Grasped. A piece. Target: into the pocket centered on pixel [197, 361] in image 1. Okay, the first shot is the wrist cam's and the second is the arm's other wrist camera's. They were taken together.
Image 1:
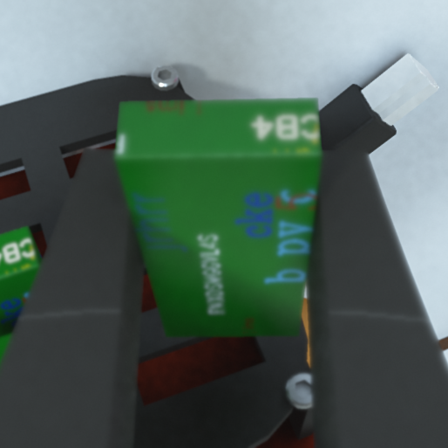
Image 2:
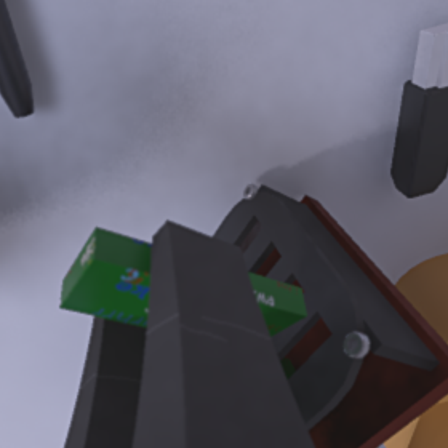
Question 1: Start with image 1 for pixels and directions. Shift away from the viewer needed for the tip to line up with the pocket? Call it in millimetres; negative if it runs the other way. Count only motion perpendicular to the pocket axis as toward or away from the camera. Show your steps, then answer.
Image 1: tip at (232, 315), pocket at (197, 361)
Image 2: tip at (274, 320), pocket at (297, 351)
Let g be the gap along the axis, d the offset away from image 1's camera, and s the offset to the right in image 1
s ≈ 5.7 mm
In image 1 it looks 6.5 mm out along the axis: 0.35 g + 0.94 d - 0.06 s = 6.5
In image 2 it looks 6.6 mm out along the axis: 0.72 g + 0.38 d - 0.58 s = 6.6
Solving: g = 12.3 mm, d = 2.7 mm
Answer: -2.7
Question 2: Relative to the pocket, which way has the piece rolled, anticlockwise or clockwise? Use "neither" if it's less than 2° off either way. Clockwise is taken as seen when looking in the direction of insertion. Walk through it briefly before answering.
Across its tip, its midline runs from (167, 316) to (297, 314)
Matched to the pocket, that would run from (170, 338) to (292, 293)
So it's rolled about 21° clockwise
Answer: clockwise
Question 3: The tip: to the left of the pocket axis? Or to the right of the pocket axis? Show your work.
Tip at (232, 315), pocket at (197, 361)
Gap along the axis ≈ 12.2 mm
Pushed straight in, it lands at (231, 344)
Its miss has a component of 34.1 px to the right
Scale that way ≈ 5.93 px/mm
Offset = 34.1 / 5.93 = 5.8 mm
Answer: right
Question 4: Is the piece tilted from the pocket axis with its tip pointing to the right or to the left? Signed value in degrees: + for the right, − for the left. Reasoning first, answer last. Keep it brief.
Tip at (232, 315)
30 mm back along its center line: (225, 220)
If it were straight, that would be at (235, 216)
The difference has a component of 10.4 px to the left
At about 8.19 px/mm, that's 10.4 / 8.19 = 1.3 mm
Its rear end leans asin(1.3 / 30) = 2° that way, so its tip points to the right
Answer: 2
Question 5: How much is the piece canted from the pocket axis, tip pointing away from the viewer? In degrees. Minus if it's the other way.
1
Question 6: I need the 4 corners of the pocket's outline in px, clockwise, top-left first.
(129, 361), (248, 319), (266, 361), (144, 406)
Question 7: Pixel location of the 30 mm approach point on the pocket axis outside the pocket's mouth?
(191, 282)
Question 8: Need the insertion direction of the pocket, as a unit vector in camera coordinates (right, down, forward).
[0.00, 0.52, 0.85]
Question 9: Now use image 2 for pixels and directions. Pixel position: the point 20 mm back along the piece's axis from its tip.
(203, 302)
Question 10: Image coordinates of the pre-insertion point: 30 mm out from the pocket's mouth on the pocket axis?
(199, 324)
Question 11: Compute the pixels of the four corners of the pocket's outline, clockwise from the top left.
(317, 310), (332, 334), (277, 389), (266, 365)
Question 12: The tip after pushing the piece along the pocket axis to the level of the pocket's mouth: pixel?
(311, 332)
